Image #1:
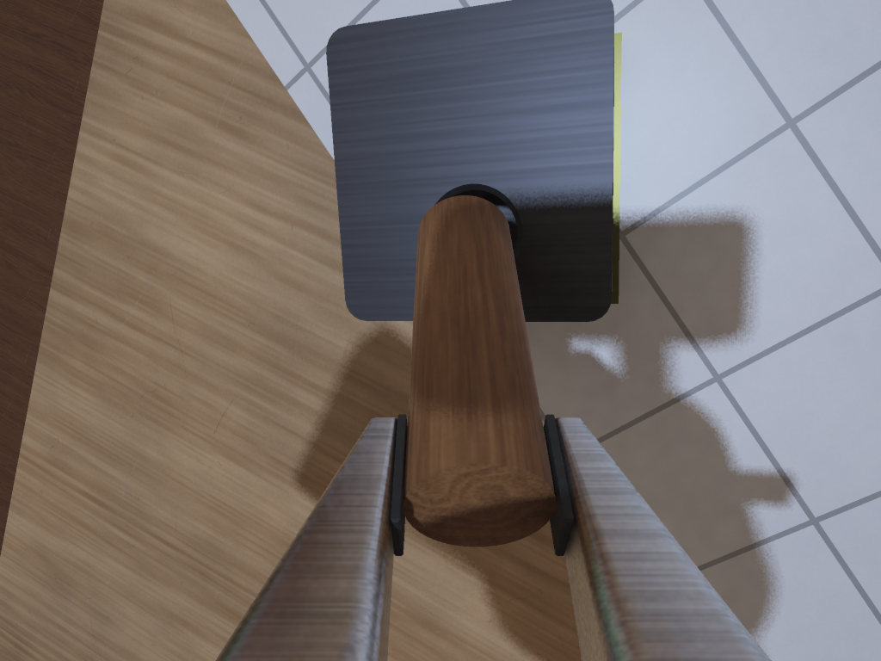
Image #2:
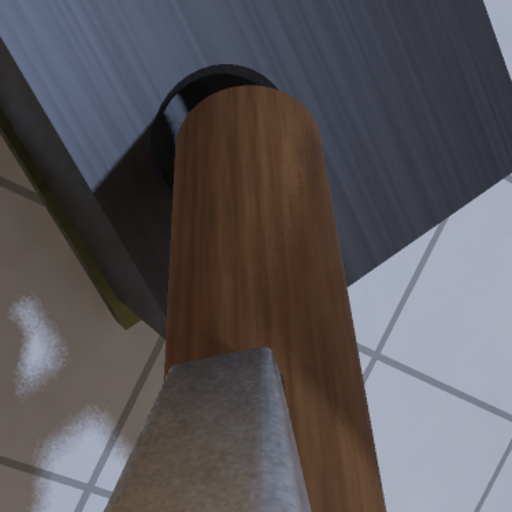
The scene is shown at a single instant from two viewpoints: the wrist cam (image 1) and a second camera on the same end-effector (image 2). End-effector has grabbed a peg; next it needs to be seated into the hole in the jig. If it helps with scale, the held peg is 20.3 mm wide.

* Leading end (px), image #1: (463, 236)
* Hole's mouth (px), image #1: (472, 234)
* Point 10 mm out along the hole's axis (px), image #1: (462, 236)
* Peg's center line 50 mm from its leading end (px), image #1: (473, 408)
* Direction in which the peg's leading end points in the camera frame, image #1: [0.00, -0.66, 0.75]
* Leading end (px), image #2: (248, 151)
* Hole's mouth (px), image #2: (225, 145)
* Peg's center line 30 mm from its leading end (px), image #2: (256, 291)
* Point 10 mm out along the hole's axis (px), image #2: (253, 151)
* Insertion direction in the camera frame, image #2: [-0.37, -0.24, 0.90]
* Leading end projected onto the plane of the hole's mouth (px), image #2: (224, 145)
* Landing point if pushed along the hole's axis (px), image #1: (472, 235)

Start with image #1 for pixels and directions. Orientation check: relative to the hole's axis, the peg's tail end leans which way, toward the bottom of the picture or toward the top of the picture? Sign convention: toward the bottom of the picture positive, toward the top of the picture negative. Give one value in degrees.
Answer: 30

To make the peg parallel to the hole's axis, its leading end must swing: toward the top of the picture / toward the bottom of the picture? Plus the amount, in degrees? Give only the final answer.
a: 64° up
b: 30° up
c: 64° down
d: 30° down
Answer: d

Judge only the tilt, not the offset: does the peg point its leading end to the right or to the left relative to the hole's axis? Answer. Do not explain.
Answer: Left

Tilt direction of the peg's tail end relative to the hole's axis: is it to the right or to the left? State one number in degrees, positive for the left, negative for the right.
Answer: -14

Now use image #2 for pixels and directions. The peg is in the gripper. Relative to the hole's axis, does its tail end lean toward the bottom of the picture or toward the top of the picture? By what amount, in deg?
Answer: Down, 31°

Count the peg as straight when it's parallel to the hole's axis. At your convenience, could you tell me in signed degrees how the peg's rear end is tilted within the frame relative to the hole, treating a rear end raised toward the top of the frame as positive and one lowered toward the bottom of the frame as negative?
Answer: -31°

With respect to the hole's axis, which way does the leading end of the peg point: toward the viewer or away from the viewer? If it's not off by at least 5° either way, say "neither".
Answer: Away

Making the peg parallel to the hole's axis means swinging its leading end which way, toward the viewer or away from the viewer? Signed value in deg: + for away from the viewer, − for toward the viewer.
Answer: -15
